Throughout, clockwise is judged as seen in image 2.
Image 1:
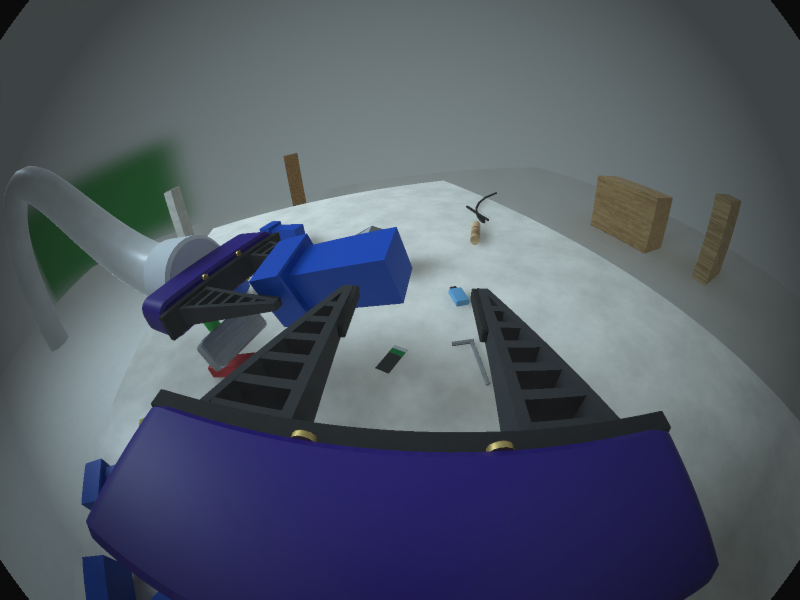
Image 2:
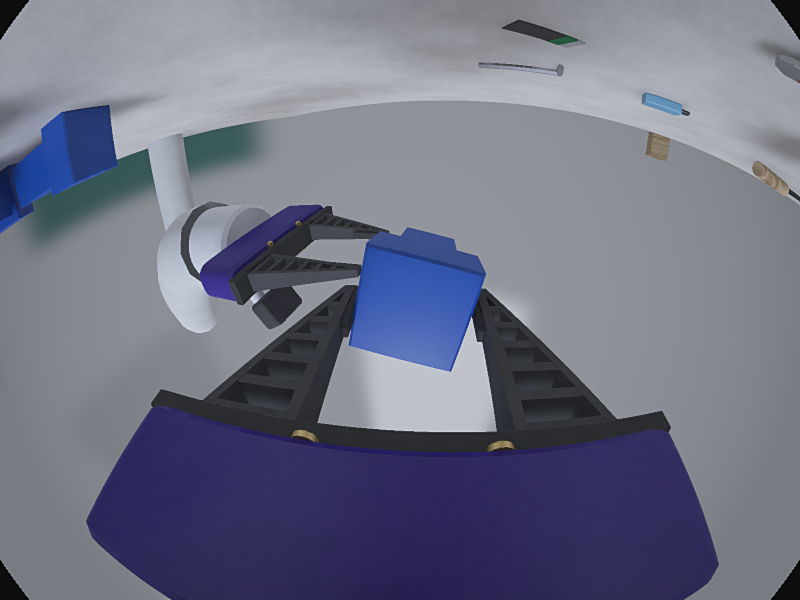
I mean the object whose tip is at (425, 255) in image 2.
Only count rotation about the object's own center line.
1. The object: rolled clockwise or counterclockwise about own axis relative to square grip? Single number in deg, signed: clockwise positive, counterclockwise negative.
13
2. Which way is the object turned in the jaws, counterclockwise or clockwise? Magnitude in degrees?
clockwise, 13°
